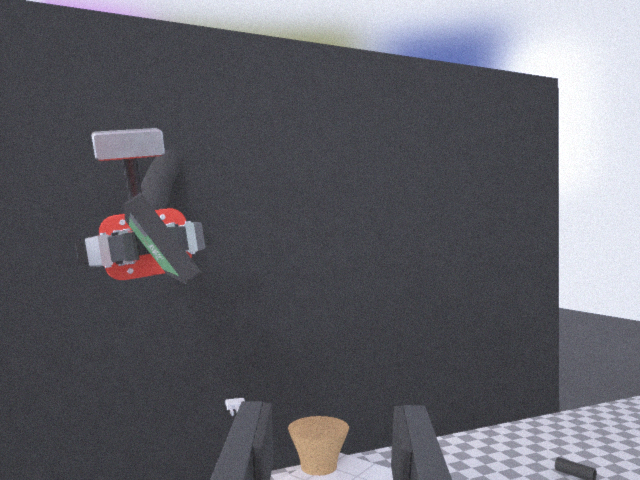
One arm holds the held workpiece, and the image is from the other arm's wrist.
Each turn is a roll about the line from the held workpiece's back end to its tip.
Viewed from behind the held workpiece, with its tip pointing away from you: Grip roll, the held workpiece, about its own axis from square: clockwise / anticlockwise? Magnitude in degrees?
clockwise, 27.4°
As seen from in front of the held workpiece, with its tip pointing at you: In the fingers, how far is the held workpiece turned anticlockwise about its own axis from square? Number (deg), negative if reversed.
27.4
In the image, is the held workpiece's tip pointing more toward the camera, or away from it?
toward
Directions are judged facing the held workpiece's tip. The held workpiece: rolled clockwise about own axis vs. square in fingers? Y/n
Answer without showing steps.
no
